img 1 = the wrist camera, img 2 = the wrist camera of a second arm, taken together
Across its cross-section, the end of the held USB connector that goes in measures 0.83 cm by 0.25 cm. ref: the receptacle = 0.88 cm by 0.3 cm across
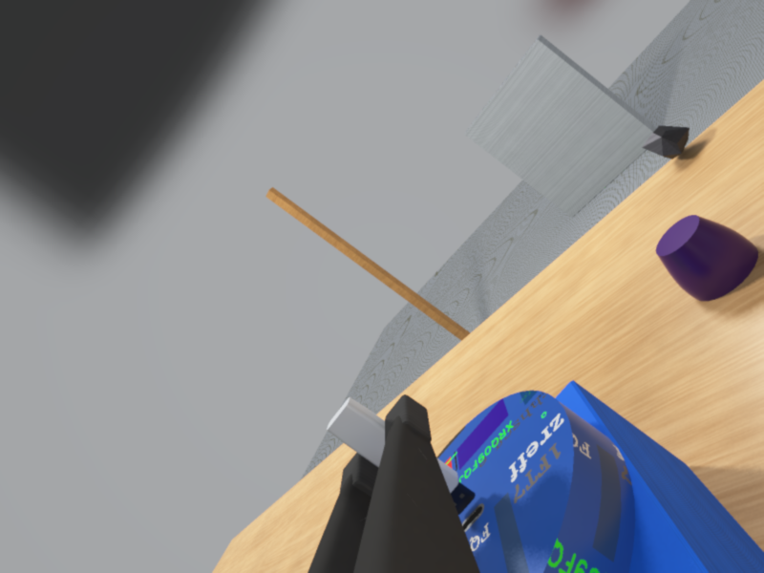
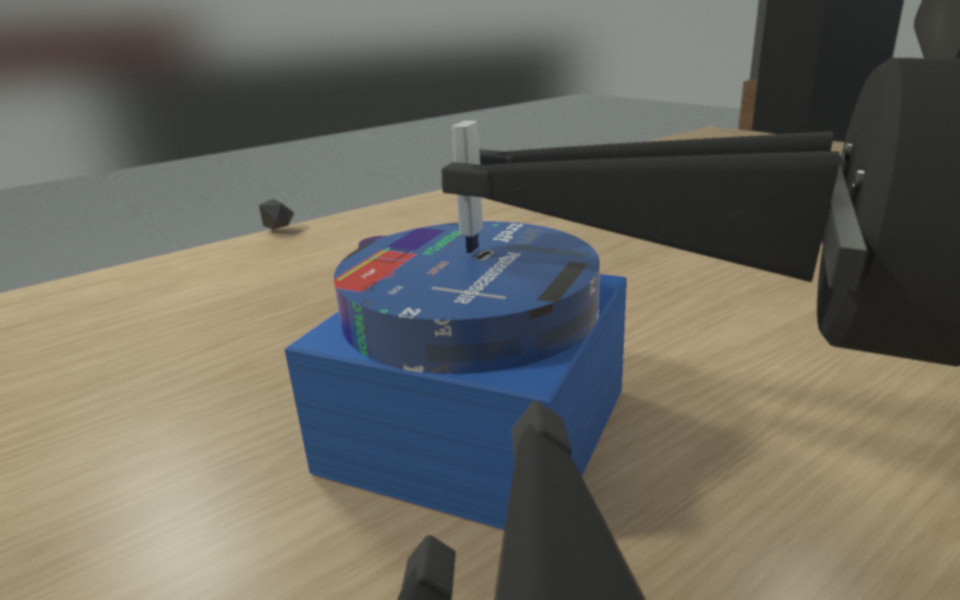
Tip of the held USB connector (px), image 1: (466, 504)
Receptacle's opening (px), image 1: (472, 518)
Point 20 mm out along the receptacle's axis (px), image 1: (414, 477)
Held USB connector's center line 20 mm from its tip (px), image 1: (410, 464)
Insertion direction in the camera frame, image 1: [0.80, 0.59, 0.08]
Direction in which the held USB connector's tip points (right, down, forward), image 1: [0.80, 0.59, 0.08]
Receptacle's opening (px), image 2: (484, 255)
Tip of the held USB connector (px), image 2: (472, 249)
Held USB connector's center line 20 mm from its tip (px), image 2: (469, 196)
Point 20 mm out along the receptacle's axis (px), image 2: (481, 202)
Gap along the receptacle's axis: 1.6 mm
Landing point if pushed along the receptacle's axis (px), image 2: (472, 253)
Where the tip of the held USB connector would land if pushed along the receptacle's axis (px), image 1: (471, 507)

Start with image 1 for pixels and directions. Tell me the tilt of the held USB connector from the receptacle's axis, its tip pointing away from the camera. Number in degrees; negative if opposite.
0

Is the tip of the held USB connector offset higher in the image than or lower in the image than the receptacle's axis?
Higher

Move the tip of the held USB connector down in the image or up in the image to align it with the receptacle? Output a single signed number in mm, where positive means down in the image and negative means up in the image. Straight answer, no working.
2.3

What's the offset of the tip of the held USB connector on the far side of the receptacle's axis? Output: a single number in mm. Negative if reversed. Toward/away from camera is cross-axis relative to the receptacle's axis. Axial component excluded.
4.1

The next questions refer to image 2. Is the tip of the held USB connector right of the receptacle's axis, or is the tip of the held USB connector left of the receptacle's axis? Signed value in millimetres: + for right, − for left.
-4.1

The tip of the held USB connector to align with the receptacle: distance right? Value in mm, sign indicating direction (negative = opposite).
4.1
